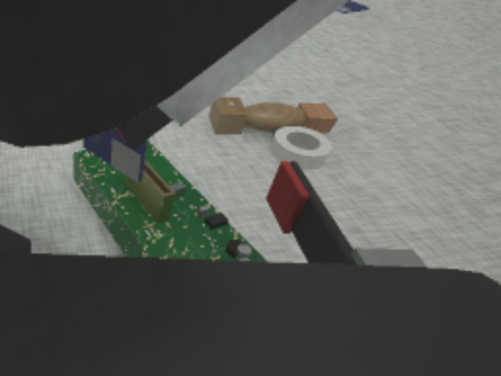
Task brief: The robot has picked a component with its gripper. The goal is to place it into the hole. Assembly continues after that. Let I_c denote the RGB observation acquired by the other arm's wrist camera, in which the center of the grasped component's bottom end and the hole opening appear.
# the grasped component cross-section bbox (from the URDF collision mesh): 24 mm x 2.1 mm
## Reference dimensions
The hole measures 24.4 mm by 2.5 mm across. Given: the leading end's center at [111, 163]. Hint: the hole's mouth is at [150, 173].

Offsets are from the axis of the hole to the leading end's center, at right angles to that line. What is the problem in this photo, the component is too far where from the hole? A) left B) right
A
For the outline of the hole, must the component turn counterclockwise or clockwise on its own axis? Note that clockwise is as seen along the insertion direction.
clockwise
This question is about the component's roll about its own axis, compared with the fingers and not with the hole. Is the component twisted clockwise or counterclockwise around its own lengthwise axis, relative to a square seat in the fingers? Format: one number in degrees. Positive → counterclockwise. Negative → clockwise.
17.8
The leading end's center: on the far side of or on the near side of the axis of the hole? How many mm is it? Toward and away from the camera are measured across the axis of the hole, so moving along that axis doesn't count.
near side, 25.4 mm
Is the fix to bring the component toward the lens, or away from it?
Away from the lens, 25.4 mm.
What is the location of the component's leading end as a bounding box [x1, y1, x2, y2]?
[82, 145, 142, 183]
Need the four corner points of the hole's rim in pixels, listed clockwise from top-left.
[131, 156], [137, 155], [170, 191], [164, 193]
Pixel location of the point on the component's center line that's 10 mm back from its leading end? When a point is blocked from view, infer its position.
[112, 135]
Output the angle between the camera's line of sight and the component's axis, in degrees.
52.2°
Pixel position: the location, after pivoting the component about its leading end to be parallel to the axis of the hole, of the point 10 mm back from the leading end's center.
[113, 135]
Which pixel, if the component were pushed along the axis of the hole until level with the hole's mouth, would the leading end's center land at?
[106, 213]
